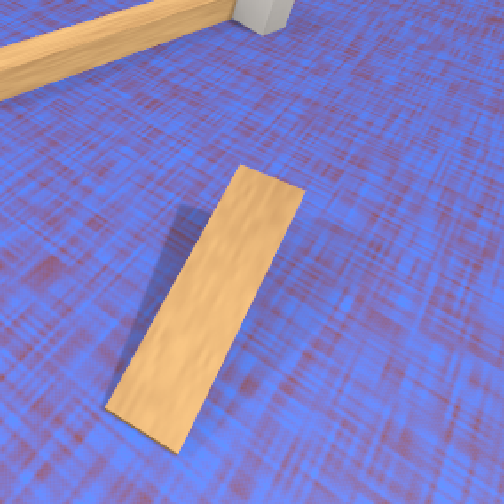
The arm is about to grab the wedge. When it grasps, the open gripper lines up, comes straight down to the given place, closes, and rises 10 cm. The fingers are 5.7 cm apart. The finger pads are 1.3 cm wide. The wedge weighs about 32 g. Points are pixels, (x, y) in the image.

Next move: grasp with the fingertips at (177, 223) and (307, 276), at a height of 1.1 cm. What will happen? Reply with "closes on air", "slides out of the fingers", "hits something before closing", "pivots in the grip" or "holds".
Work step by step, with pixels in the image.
Way in: clear.
The fingers overlap it by 1.8 cm from their tips.
Width at the pads: 2.8 cm
Once gripped, the pads press on it head-on.
Weight: about 32 g
Center of mass: (224, 273), 1.5 cm horizontally from the middle of where it's gripped
The pads can hold that.
Answer: holds
